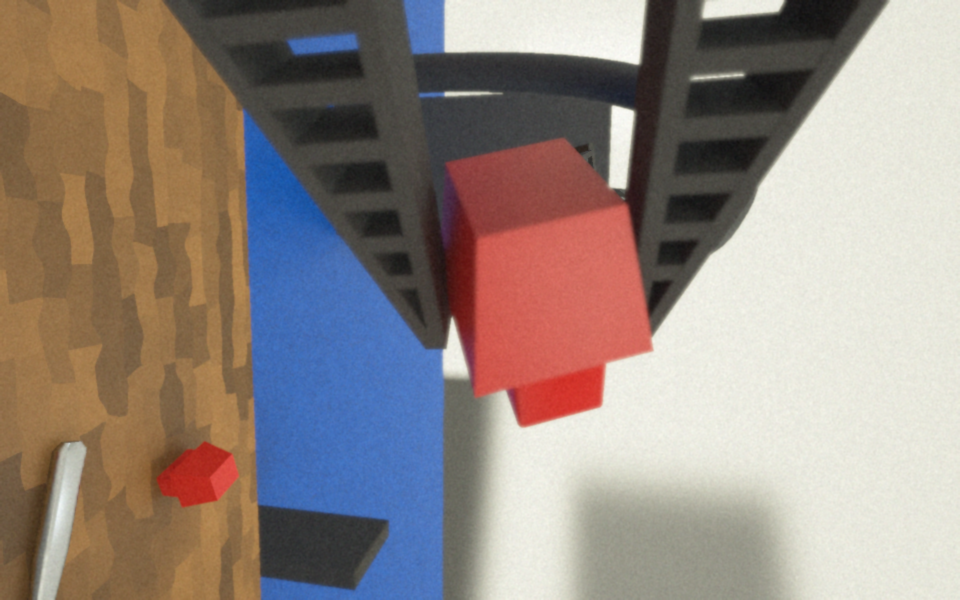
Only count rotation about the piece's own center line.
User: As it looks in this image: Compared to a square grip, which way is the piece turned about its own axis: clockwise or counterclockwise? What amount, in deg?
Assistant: Counterclockwise, 17°

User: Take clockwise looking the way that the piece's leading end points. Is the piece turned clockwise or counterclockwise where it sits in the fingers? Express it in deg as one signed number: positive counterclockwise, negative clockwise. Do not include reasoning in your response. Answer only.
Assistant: 17

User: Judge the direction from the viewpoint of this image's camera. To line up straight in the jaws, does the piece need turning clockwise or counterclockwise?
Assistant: Clockwise

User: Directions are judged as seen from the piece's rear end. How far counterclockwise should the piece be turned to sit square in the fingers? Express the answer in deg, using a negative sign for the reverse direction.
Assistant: -17
